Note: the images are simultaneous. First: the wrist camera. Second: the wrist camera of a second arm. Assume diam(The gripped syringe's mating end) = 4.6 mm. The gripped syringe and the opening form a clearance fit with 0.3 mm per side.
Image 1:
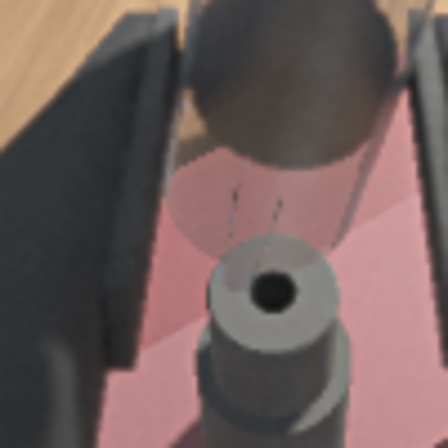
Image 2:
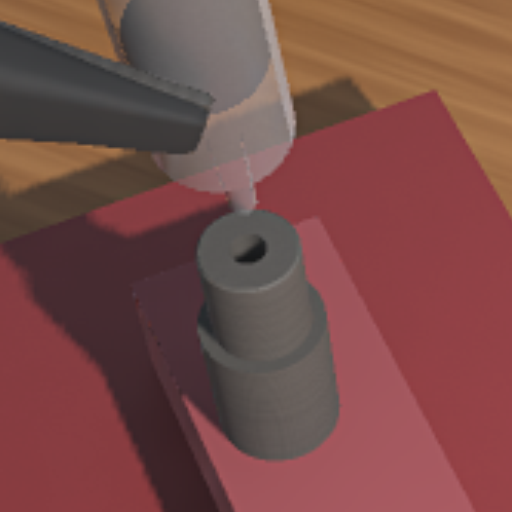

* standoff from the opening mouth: 5.2 mm
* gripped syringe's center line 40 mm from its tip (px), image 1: [298, 43]
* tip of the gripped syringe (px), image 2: [243, 203]
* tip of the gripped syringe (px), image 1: [237, 275]
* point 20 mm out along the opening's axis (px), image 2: [229, 152]
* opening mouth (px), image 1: [273, 291]
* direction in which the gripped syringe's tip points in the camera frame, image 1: [-0.19, 0.65, 0.73]
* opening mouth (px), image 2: [248, 248]
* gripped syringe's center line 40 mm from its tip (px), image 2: [191, 26]

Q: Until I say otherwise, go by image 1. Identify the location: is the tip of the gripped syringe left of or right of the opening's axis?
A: left

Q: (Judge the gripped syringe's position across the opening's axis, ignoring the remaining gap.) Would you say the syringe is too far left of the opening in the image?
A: Yes
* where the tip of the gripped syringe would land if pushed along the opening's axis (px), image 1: [239, 298]

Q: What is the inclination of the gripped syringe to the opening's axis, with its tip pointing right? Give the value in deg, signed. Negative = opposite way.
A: -9

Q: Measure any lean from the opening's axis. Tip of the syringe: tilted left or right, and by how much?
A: Left by 9°
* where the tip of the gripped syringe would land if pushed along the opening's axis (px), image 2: [247, 227]

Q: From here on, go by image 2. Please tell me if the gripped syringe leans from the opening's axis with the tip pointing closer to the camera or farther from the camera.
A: farther

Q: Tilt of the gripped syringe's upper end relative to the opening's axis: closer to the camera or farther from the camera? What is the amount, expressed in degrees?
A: closer, 8°
